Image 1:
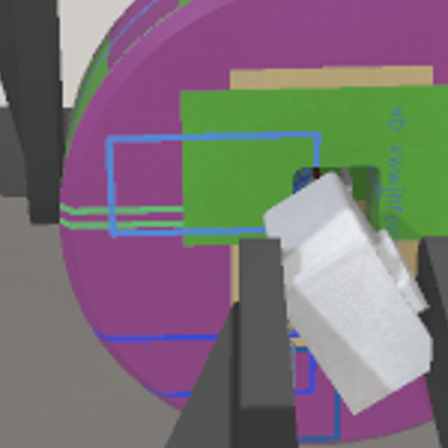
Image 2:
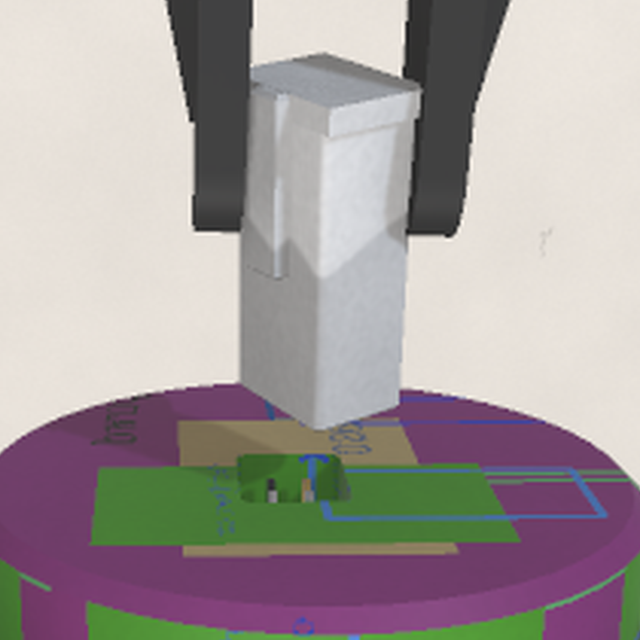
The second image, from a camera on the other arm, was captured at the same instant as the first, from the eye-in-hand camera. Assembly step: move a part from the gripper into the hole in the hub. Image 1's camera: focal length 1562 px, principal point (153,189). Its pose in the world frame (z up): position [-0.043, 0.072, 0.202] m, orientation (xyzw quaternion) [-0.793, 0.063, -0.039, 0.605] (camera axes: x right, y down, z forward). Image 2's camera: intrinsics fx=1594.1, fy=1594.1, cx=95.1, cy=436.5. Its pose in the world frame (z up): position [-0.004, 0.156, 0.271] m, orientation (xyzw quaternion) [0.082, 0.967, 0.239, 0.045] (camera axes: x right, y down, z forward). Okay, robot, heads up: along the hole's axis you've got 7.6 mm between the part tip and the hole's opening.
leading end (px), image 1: (326,236)
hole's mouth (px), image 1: (336,217)
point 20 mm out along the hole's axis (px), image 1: (359,311)
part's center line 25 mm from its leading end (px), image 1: (359,326)
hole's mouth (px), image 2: (292,477)
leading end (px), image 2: (317,395)
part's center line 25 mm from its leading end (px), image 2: (326,88)
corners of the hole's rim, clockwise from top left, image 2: (235,454), (338,453), (354,501), (241,502)
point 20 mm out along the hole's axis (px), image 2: (295,239)
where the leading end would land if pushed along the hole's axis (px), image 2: (315,483)
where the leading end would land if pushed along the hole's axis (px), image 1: (318,203)
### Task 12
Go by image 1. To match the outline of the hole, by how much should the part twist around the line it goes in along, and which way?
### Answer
Clockwise, 32°.
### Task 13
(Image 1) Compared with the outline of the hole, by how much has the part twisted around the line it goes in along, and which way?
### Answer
Anticlockwise, 32°.
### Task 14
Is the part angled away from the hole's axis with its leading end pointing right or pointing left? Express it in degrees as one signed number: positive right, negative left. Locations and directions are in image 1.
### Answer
-2
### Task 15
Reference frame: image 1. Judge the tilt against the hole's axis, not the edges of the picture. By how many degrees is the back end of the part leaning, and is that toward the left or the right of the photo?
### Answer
2°, toward the right.
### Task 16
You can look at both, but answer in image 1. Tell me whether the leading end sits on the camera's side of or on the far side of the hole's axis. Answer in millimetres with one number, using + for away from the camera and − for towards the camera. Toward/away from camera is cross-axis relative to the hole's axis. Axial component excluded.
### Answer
-2
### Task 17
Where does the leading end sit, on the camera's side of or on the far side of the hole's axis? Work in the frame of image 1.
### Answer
camera's side
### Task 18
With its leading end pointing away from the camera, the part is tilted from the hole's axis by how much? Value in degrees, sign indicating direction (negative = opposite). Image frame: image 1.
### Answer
9
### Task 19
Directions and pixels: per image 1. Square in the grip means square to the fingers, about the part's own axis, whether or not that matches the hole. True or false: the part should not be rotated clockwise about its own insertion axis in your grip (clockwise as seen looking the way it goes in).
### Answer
False
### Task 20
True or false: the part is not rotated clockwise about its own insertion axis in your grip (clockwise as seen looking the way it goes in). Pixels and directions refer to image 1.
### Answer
True
